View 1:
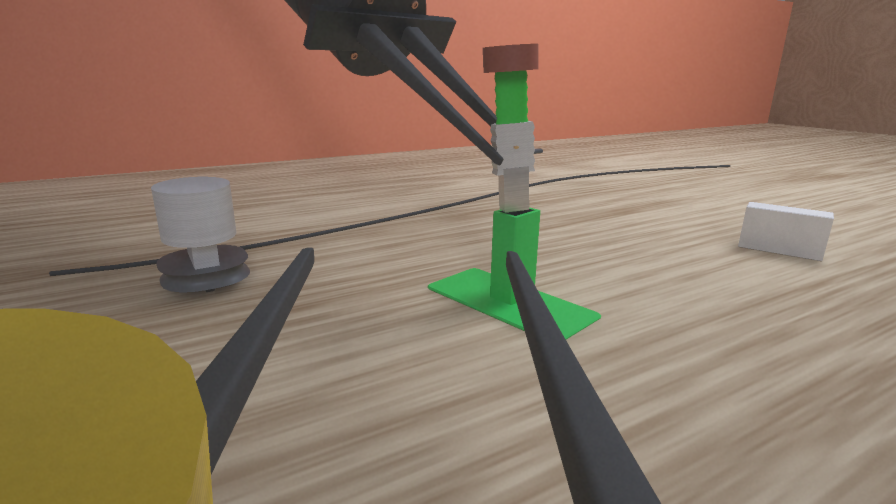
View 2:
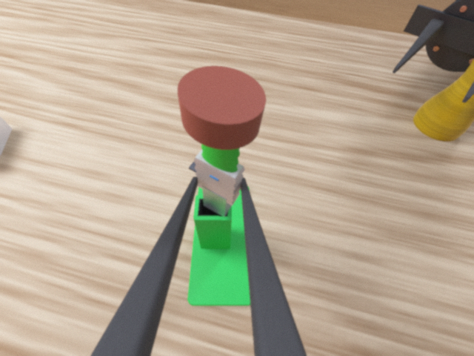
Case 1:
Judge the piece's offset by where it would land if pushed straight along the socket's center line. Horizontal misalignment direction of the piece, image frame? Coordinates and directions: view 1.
left
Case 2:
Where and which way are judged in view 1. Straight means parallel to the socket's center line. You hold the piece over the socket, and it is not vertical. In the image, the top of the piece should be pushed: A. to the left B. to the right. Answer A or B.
B
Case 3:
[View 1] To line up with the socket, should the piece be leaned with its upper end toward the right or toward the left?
Its upper end should be leaned toward the right.
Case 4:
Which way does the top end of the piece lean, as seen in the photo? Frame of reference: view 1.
Left
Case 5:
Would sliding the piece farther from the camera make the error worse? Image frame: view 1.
No
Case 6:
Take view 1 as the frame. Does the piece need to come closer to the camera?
No.
